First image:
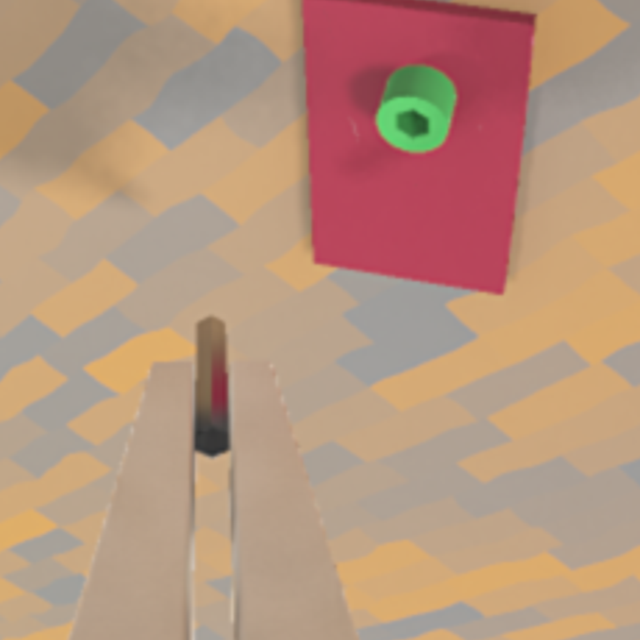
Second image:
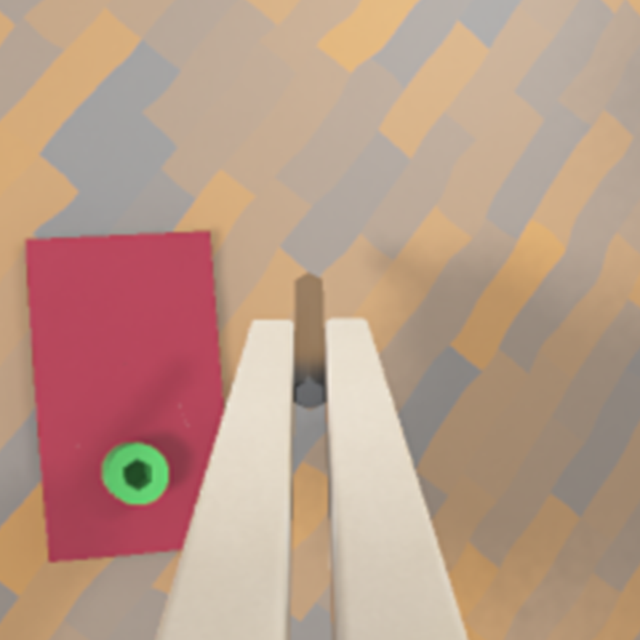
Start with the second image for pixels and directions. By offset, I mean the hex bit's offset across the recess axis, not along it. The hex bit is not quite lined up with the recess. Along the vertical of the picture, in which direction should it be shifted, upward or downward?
Downward
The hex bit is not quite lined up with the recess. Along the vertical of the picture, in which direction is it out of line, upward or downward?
Upward
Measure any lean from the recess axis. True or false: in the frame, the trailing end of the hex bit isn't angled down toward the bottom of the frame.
False
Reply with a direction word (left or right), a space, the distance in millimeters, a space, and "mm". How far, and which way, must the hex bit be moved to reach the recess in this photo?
left 22.2 mm
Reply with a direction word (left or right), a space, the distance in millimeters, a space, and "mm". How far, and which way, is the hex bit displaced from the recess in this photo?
right 22.2 mm
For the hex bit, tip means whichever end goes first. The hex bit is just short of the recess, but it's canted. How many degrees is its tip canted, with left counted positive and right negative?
-15°
